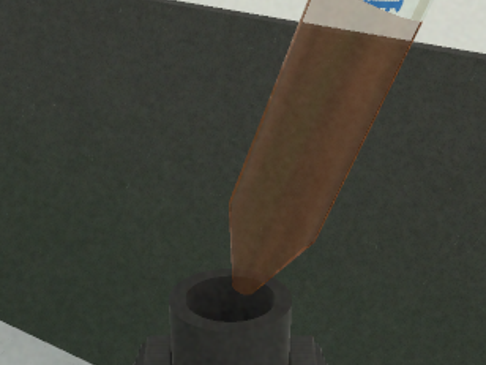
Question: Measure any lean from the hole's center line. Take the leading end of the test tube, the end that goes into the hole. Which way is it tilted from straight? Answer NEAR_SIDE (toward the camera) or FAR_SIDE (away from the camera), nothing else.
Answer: FAR_SIDE
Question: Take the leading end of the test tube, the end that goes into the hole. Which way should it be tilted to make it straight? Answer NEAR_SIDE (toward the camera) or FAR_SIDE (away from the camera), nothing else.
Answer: NEAR_SIDE
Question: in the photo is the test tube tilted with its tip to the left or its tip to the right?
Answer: left
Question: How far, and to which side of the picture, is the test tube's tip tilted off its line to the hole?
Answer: 20° to the left
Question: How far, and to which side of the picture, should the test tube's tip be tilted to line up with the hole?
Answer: 20° to the right
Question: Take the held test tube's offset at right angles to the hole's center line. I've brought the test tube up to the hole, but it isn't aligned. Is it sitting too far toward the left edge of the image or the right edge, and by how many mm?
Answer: The right edge, 2.6 mm
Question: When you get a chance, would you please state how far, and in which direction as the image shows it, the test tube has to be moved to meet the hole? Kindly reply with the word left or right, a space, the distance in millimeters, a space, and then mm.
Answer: left 2.6 mm
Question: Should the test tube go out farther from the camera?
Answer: Yes
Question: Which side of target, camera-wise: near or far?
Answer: Near.
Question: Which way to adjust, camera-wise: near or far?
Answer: Far.
